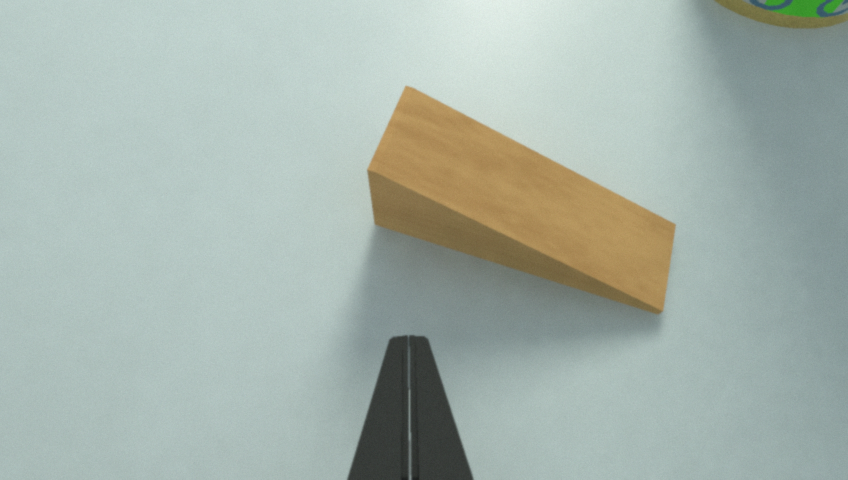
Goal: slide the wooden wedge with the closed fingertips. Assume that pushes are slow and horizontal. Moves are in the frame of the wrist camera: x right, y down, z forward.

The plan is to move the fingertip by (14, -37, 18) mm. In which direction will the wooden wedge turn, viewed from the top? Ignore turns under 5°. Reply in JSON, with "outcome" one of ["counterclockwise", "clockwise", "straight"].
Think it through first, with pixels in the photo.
The push goes from (408, 342) to (463, 184).
In the photo, it goes mostly up.
The center of mass is at (491, 198). Projected to the push's height, it's at (494, 189).
The push's line passes left of the center of mass.
Pushing up, left of the center of mass, turns it clockwise.
Answer: {"outcome": "clockwise"}
